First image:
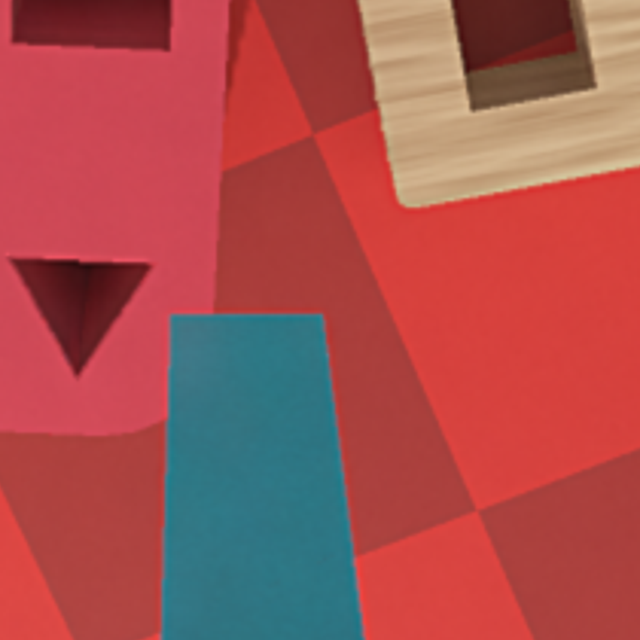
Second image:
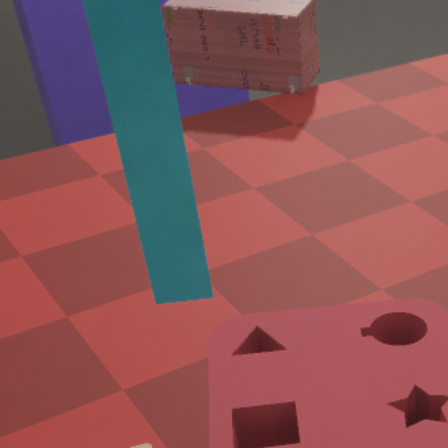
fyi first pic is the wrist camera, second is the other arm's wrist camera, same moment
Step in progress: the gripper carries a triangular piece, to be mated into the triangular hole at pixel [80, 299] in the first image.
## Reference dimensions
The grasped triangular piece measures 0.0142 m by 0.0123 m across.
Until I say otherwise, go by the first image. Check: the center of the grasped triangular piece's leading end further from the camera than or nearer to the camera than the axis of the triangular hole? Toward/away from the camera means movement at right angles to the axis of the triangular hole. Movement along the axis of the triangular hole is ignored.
Nearer
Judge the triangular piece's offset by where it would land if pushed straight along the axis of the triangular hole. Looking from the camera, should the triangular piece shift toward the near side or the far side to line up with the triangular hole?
Far side
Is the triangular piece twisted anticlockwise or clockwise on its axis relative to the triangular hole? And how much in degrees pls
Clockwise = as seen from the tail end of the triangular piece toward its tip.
Anticlockwise, 3 deg
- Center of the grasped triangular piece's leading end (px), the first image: x=246, y=355
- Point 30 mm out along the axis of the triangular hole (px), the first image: x=64, y=430
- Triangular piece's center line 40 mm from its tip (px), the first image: x=256, y=567
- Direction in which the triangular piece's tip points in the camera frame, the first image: [0.00, -0.21, 0.98]
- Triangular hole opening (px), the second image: x=258, y=343
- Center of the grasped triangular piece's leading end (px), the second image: x=184, y=292
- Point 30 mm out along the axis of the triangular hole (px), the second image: x=244, y=249
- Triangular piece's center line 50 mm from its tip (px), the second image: x=143, y=99
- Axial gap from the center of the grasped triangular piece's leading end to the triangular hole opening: 21.4 mm
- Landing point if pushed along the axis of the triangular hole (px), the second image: x=198, y=358
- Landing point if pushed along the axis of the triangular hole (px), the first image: x=241, y=268
